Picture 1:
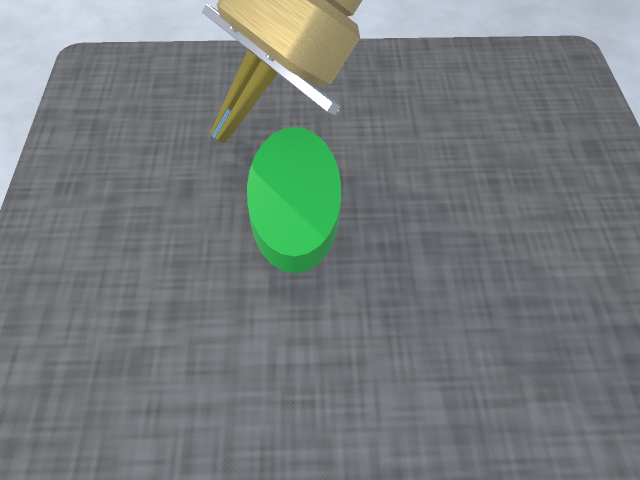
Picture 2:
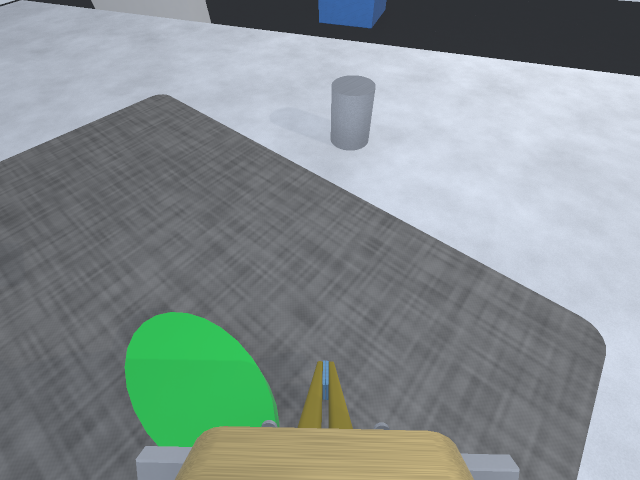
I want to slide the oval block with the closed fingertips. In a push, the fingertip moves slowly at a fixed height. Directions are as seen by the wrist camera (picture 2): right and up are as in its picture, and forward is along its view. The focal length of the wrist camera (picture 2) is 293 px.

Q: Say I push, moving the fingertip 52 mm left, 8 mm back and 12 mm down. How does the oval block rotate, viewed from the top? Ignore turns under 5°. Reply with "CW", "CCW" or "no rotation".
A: CW

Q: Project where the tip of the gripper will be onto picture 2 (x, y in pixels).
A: (217, 399)

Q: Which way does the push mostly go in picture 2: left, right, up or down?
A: left

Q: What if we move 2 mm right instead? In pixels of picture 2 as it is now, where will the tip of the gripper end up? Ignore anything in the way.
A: (328, 367)
